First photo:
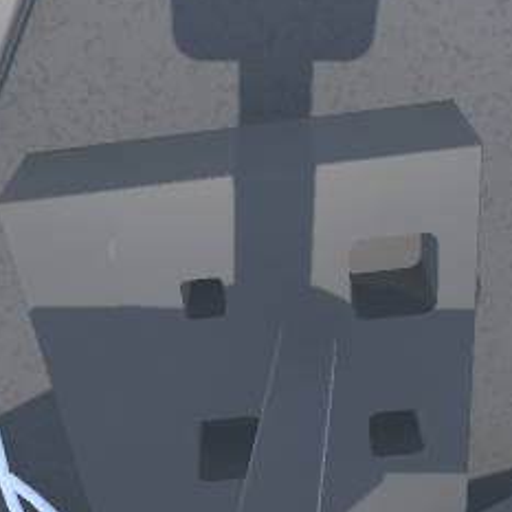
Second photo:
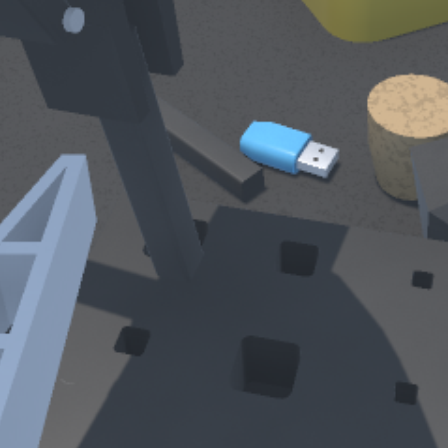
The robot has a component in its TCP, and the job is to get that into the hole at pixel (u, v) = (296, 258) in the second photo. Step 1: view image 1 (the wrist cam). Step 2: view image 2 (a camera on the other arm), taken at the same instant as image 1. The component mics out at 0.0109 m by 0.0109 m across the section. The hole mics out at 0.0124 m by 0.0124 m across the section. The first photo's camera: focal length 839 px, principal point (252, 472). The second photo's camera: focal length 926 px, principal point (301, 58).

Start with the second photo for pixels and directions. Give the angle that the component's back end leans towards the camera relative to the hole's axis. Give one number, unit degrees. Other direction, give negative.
+5
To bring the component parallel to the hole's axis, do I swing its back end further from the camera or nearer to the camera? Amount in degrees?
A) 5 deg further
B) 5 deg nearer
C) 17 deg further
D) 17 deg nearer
A
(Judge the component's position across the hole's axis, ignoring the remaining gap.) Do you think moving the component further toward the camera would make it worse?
Yes
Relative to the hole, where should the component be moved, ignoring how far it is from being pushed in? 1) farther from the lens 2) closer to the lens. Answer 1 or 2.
1
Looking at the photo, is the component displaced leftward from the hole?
Yes
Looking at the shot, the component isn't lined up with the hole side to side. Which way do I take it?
Right
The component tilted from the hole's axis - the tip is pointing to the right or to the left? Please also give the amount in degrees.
right, 6 deg
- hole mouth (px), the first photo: (396, 433)
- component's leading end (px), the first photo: (307, 354)
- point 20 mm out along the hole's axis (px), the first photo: (409, 489)
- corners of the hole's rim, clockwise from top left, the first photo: (368, 413), (424, 408), (424, 452), (370, 457)
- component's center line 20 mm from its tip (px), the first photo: (298, 405)
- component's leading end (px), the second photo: (180, 263)
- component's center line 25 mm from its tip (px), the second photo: (162, 210)
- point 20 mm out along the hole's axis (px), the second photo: (295, 213)
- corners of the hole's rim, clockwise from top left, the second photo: (281, 239), (320, 246), (312, 277), (271, 270)
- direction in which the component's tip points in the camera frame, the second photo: [0.10, 0.72, 0.69]
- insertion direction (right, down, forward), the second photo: [0.01, 0.79, 0.61]
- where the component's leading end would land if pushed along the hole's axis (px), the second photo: (183, 290)
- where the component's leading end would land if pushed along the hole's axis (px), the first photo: (304, 325)
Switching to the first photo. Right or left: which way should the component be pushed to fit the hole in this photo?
It should be pushed to the right.
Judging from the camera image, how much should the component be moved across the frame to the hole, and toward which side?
15.6 mm toward the right
